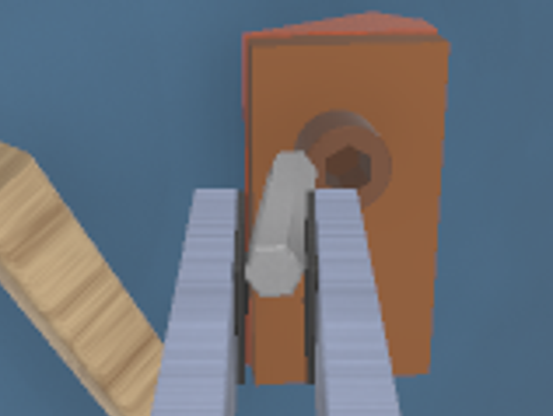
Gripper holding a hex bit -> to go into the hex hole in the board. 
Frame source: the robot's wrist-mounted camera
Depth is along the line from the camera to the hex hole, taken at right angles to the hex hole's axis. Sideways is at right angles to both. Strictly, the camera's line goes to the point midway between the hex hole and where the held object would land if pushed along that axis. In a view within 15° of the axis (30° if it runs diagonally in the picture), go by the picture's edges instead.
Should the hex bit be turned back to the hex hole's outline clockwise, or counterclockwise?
counterclockwise
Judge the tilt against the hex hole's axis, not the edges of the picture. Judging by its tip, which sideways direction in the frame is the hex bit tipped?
Right
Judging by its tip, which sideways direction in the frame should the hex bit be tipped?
Left
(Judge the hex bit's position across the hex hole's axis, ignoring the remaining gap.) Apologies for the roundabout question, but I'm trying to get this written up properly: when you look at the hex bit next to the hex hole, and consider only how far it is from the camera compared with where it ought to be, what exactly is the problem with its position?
It's too close to the camera
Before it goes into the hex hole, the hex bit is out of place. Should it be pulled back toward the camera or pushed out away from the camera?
Pushed out
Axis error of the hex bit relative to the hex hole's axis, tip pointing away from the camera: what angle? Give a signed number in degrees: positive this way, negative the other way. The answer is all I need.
5
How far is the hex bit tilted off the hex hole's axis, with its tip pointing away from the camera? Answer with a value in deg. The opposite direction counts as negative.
5
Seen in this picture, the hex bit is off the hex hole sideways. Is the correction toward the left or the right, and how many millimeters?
Toward the right, 8.0 mm
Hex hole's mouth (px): [348, 170]
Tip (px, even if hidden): [292, 171]
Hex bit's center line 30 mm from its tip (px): [278, 243]
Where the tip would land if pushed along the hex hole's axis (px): [291, 169]
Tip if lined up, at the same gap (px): [349, 172]
